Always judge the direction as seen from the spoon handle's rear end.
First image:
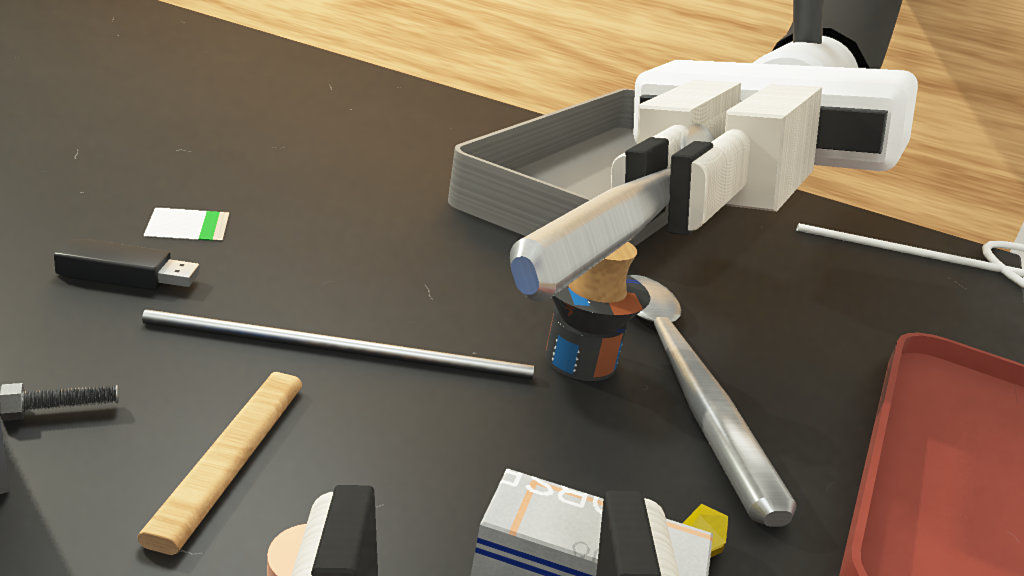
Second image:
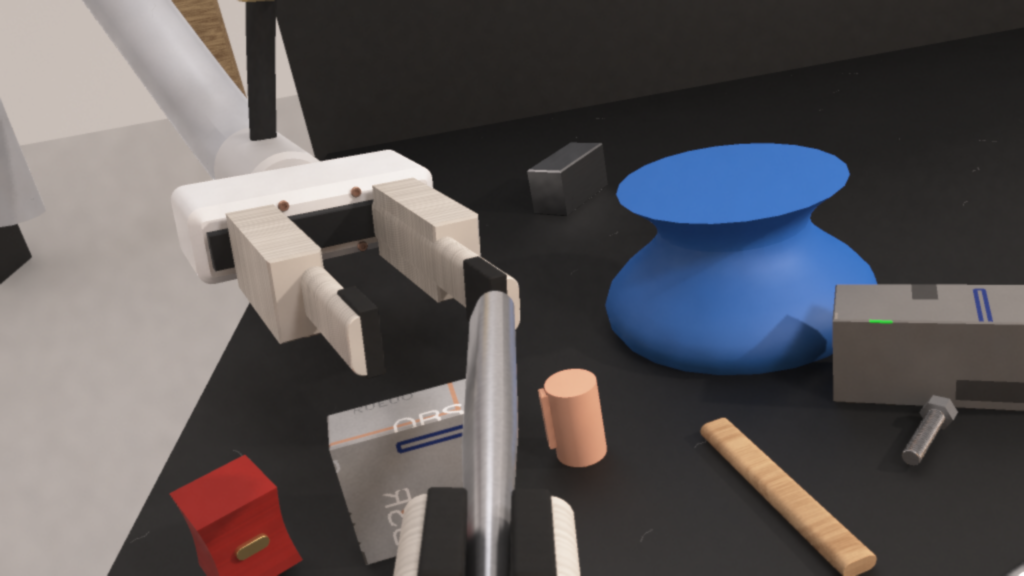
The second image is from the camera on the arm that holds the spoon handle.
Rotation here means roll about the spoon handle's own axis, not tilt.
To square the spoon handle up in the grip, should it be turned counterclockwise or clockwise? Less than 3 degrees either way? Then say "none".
Counterclockwise

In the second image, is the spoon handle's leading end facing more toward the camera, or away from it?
Away

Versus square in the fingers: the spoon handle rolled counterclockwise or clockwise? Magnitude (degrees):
Clockwise, 20 degrees
